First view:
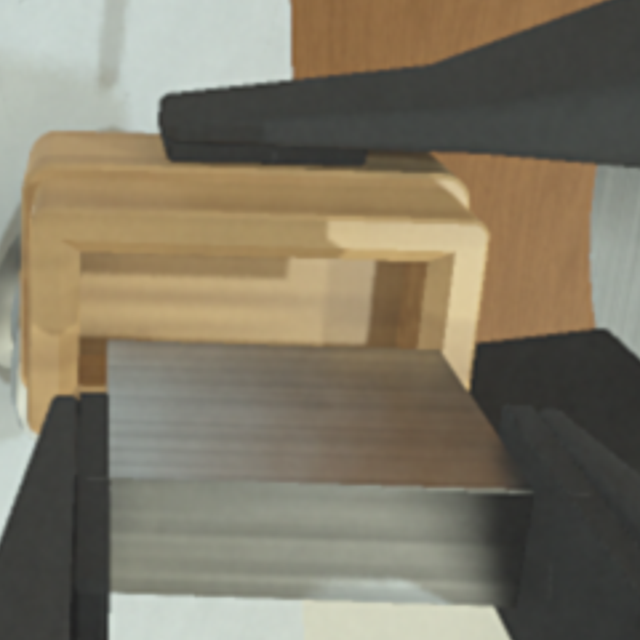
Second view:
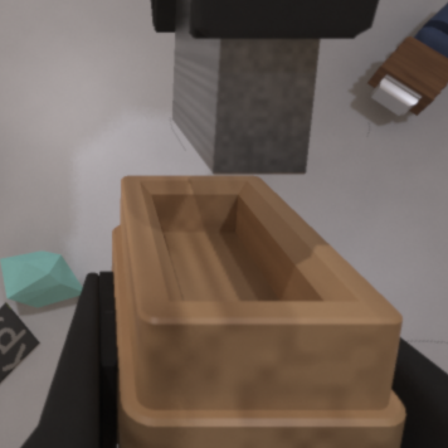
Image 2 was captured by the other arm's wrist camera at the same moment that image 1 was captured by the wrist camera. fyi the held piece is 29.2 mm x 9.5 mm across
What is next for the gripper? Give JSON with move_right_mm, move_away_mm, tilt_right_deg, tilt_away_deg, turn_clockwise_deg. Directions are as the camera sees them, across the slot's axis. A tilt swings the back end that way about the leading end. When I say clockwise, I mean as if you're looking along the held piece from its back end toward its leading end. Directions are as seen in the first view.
{"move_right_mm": 0.0, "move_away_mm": 0.0, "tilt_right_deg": 0, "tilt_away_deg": 0, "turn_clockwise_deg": 0}
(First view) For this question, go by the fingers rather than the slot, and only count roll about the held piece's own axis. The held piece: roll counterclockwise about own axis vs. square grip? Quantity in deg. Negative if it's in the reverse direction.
0
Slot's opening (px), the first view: (251, 333)
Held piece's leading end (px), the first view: (269, 392)
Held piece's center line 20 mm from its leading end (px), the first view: (312, 536)
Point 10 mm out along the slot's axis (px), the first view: (266, 383)
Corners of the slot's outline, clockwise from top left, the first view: (80, 259), (433, 269), (417, 405), (76, 395)
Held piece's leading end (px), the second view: (224, 141)
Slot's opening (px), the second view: (218, 223)
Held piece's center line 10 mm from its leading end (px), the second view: (229, 63)
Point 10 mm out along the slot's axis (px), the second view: (223, 153)
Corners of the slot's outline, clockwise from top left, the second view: (151, 183), (238, 183), (331, 291), (185, 291)
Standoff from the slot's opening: 12 mm
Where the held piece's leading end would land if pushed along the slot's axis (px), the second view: (218, 223)
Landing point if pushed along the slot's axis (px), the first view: (251, 333)
